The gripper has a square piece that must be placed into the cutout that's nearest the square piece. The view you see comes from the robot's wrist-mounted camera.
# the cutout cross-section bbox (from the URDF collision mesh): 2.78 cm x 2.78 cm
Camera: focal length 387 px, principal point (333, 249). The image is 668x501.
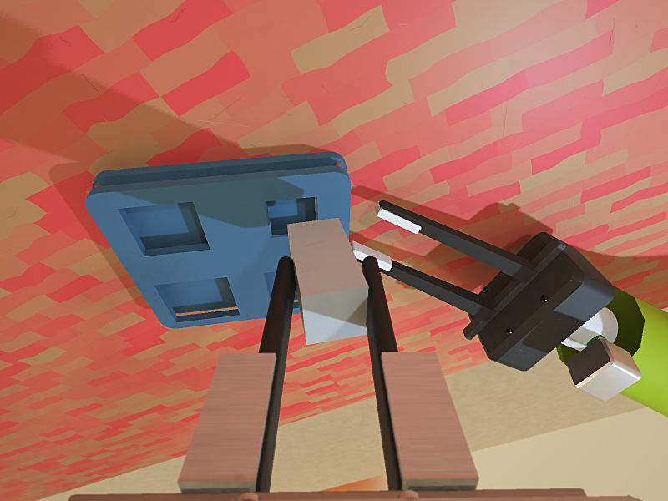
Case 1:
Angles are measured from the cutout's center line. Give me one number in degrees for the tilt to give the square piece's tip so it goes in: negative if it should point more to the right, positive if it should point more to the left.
-3.8°
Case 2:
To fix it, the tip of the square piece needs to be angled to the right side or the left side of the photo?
It needs to be angled to the right side.
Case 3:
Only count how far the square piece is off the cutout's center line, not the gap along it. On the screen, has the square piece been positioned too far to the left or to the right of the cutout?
It has been positioned too far to the right.
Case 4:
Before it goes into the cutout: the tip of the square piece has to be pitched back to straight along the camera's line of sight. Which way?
Toward the lens
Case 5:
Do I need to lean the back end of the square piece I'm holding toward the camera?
No.
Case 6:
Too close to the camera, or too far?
Too close.
